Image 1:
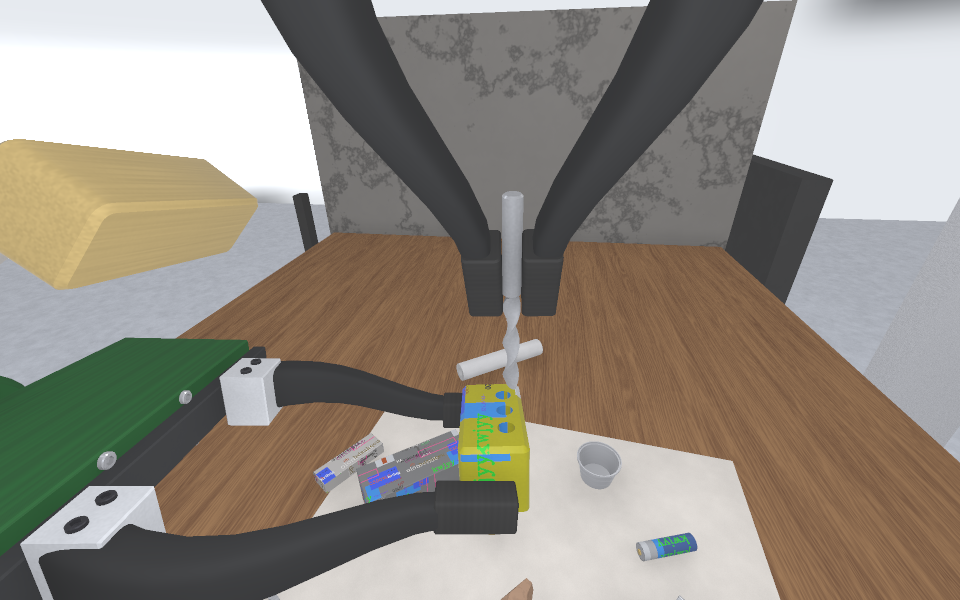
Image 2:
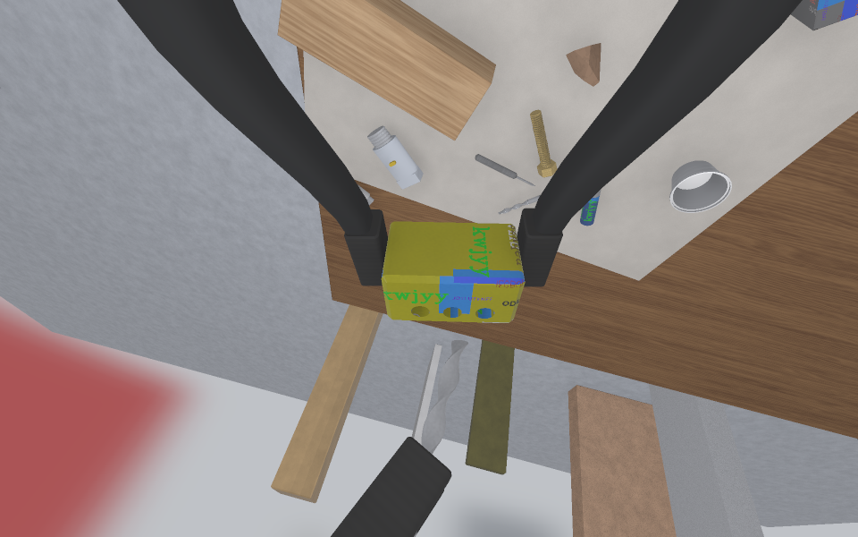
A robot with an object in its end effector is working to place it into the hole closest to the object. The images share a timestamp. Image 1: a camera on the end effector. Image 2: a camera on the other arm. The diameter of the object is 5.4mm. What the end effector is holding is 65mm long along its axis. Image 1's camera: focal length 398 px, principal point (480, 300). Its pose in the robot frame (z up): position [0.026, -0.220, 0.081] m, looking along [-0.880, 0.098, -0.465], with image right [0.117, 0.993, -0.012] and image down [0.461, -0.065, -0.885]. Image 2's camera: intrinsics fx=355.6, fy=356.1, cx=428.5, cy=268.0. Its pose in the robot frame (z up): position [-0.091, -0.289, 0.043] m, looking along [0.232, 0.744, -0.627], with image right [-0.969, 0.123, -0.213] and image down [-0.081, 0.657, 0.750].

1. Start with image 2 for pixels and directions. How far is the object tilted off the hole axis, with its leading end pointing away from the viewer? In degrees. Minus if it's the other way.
1
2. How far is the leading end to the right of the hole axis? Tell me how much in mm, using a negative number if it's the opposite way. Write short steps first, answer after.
Leading end at (459, 342), hole at (452, 312)
Gap along the axis ≈ 8.6 mm
Pushed straight in, it lands at (459, 317)
Its miss has a component of 6.8 px to the right
Scale that way ≈ 3.35 px/mm
Offset = 6.8 / 3.35 = 2.0 mm
Answer: 2.0
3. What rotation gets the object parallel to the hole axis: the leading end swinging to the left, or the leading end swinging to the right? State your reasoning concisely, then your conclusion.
Leading end at (459, 342)
20 mm back along its center line: (439, 409)
If it were straight, that would be at (461, 413)
The difference has a component of 21.6 px to the left
At about 4.01 px/mm, that's 21.6 / 4.01 = 5.4 mm
Its back end leans asin(5.4 / 20) = 16° that way, so its leading end points to the right
Answer: Left
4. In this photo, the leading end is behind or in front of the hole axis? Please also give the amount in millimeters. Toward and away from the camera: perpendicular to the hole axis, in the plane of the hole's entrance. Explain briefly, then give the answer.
Image 2: leading end at (459, 342), hole at (452, 312)
Image 1: leading end at (510, 384), hole at (504, 410)
Let g be the gap along the axis, d the offset away from image 2's camera, and s the offset to the right in image 2
s ≈ 2.0 mm
In image 2 it looks 8.4 mm out along the axis: 0.83 g + 0.56 d - 0.01 s = 8.4
In image 1 it looks 2.2 mm across the axis (right is positive): 0.99 d - 0.1 s = 2.2
Solving: g = 8.5 mm, d = 2.4 mm
Answer: Behind, 2.4 mm
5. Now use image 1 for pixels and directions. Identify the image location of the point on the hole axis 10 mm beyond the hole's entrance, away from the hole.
(504, 383)
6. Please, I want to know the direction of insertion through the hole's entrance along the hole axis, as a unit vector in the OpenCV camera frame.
[0.03, 0.95, 0.30]
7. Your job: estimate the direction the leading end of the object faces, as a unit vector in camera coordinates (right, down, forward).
[0.03, 0.83, 0.55]
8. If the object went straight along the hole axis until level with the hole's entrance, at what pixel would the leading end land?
(510, 406)
